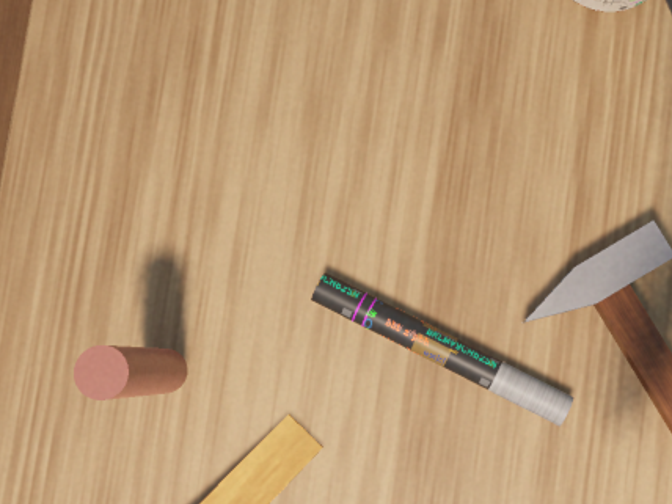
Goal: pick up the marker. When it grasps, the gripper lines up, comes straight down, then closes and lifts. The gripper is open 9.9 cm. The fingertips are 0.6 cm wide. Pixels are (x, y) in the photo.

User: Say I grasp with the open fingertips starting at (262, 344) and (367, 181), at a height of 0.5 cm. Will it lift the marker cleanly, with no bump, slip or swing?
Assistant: No
